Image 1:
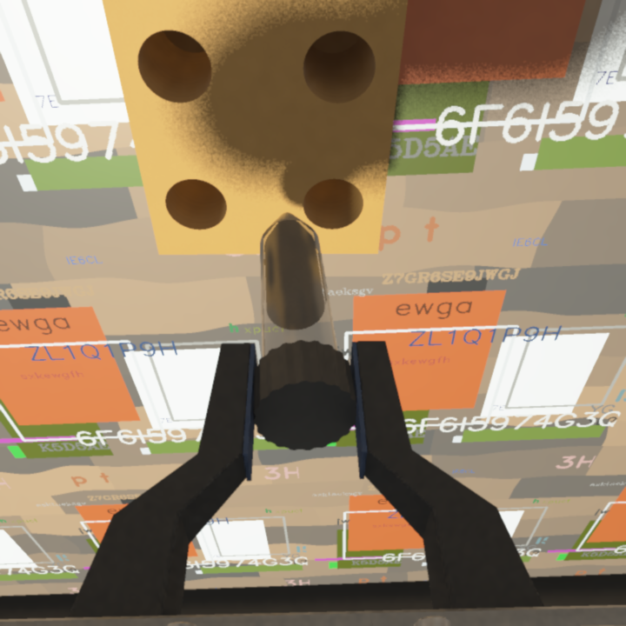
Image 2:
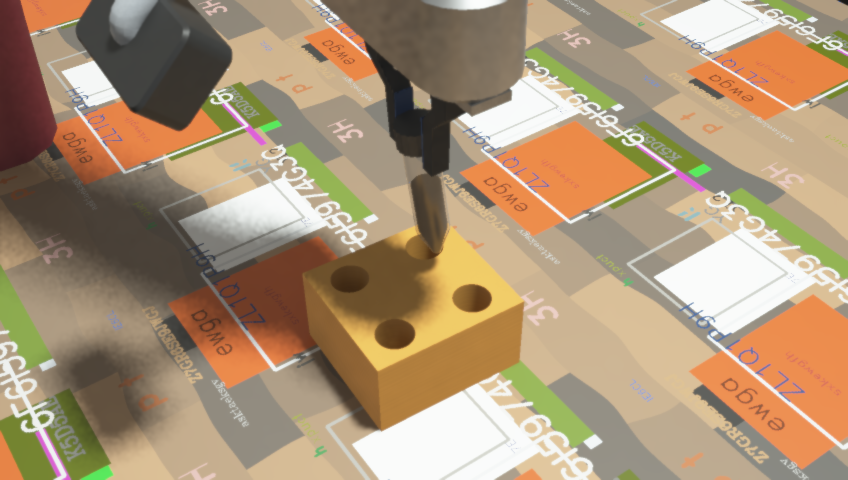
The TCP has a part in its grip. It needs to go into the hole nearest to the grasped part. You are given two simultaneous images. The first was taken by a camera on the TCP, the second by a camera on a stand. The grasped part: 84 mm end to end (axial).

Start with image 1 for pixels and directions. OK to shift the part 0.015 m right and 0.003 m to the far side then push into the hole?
Not yet. Tilt the part's back end 4° left and 6° to the far side, pivoting on its leading end. Then make that move, and slide it straight in.
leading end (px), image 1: (287, 218)
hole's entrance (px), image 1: (333, 205)
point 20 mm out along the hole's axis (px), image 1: (336, 241)
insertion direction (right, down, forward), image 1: [-0.02, -0.71, 0.70]
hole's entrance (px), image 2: (424, 246)
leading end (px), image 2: (436, 250)
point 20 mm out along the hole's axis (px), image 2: (424, 218)
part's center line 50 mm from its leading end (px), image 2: (424, 177)
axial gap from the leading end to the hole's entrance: 0.010 m
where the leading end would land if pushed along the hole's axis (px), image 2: (436, 264)
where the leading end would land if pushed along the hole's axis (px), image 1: (287, 200)
